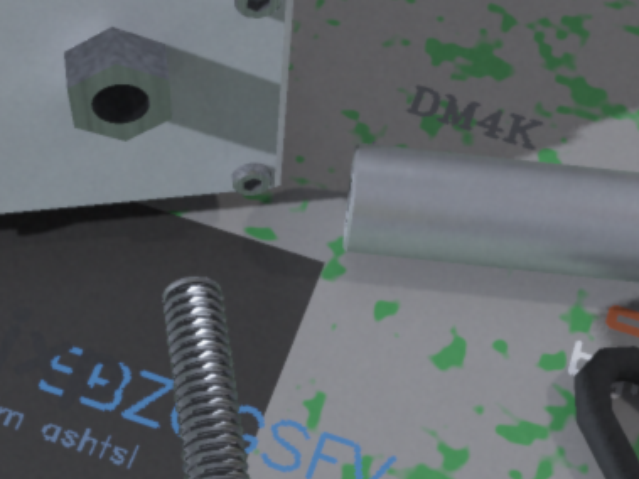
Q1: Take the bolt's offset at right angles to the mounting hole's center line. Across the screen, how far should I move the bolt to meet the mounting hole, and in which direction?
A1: 6.7 mm to the left

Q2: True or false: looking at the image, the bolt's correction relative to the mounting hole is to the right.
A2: False

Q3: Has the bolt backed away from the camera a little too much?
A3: No

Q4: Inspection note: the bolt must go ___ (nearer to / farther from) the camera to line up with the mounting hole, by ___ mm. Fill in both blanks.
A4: Farther from, 4.8 mm

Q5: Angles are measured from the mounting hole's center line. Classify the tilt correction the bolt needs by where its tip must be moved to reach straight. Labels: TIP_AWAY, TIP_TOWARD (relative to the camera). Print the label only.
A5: TIP_TOWARD

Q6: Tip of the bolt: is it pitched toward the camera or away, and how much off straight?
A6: Away, 4.0°
